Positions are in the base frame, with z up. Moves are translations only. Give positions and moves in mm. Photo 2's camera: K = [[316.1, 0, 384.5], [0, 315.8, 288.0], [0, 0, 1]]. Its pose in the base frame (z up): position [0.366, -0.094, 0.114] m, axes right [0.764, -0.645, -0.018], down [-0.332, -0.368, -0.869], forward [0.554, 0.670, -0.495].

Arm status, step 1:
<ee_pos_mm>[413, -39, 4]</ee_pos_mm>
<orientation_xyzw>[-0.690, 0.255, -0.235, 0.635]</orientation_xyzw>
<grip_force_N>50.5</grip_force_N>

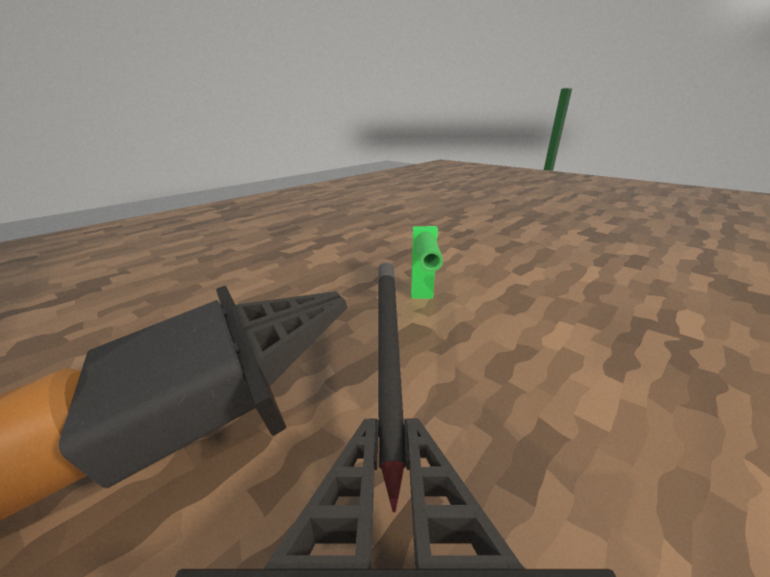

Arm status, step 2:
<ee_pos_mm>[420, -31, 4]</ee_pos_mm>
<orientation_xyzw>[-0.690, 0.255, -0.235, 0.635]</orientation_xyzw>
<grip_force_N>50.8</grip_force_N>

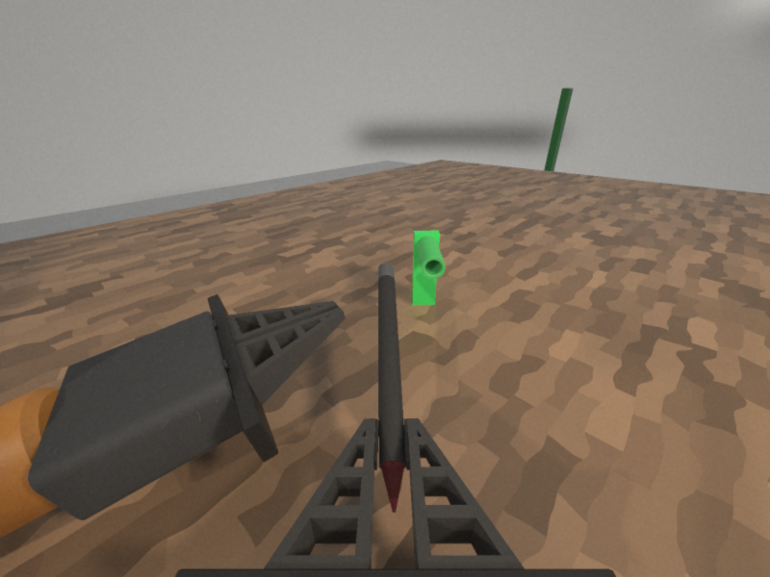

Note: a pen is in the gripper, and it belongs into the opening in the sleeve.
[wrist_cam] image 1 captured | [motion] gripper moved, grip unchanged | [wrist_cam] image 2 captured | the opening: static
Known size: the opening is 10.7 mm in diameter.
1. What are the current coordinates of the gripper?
[420, -31, 4]
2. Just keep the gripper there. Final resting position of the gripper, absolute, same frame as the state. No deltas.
[420, -31, 4]
